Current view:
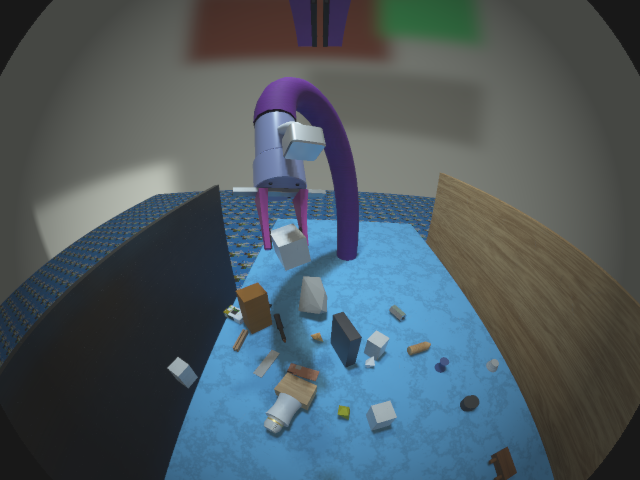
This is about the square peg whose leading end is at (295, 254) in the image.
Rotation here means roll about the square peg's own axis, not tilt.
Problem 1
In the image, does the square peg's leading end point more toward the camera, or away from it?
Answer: Toward

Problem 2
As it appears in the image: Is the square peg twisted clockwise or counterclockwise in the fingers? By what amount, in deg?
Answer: Counterclockwise, 18°
